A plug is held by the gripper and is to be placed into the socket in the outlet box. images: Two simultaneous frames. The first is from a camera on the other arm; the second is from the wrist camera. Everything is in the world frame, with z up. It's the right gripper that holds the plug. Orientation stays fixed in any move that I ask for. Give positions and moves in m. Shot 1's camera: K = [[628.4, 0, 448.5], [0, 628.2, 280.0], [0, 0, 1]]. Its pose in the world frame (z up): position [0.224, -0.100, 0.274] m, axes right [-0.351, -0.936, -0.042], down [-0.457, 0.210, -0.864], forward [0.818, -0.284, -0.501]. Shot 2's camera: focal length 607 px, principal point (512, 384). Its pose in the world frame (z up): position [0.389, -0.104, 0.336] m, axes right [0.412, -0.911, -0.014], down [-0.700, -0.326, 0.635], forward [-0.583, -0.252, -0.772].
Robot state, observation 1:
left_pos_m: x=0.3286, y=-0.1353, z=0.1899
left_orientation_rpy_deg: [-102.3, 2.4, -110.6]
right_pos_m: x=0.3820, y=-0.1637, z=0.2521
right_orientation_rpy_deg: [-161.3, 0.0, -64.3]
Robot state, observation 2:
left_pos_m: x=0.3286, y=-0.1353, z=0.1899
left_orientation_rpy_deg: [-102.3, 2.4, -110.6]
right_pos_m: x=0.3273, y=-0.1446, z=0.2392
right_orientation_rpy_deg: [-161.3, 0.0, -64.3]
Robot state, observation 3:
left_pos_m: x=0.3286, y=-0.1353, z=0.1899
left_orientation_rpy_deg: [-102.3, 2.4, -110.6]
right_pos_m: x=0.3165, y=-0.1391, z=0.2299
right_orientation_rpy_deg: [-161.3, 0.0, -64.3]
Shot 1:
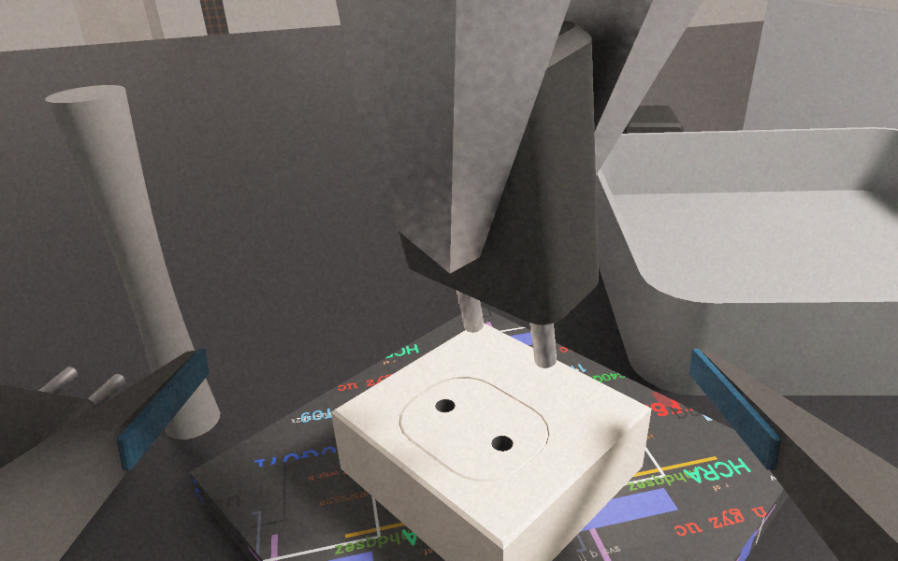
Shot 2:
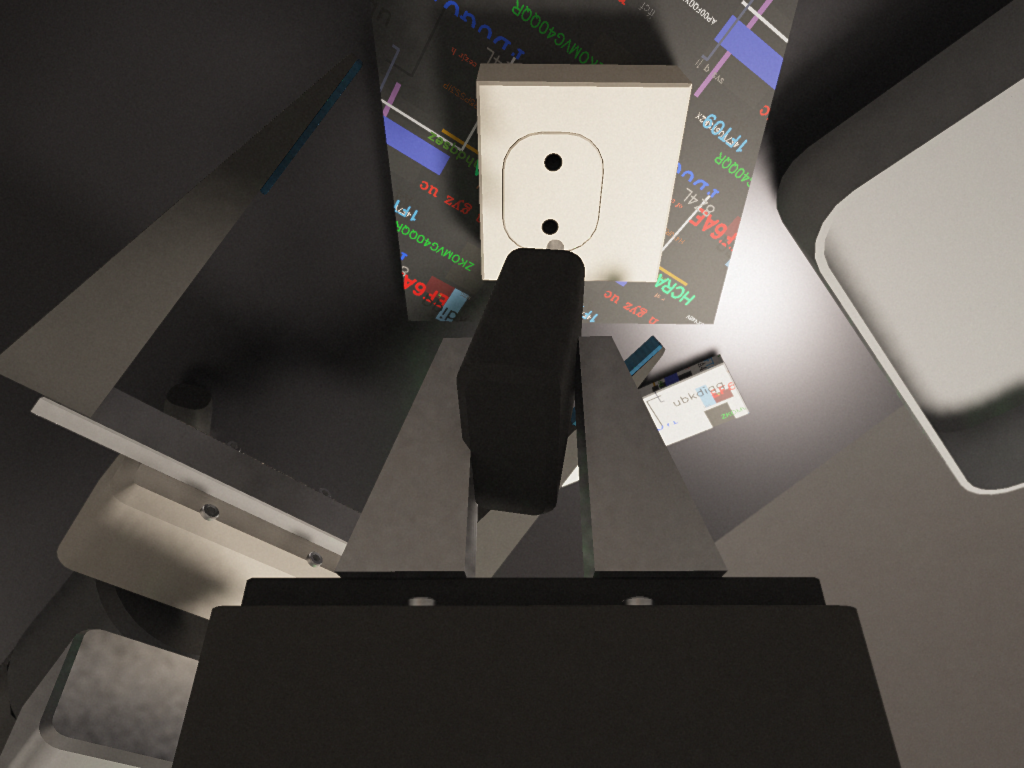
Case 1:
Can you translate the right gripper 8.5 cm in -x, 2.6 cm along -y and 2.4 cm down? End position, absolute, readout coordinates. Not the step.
x=0.2315, y=-0.1651, z=0.2059

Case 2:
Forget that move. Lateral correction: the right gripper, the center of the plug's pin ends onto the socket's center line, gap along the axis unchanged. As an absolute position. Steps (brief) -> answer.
Now at x=0.3165, y=-0.1391, z=0.2299
Move by x=0.0098, y=0.0047, z=0.0000
x: 0.3165 + 0.0098 = 0.3263
y: -0.1391 + 0.0047 = -0.1344
z: 0.2299 + 0.0000 = 0.2299
Answer: x=0.3263, y=-0.1344, z=0.2299
